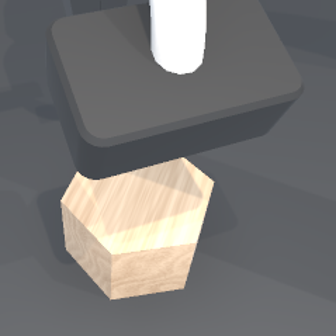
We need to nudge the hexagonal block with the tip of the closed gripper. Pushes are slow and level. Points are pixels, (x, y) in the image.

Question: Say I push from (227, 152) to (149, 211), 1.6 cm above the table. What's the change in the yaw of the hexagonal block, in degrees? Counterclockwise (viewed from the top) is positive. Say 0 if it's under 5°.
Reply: 0
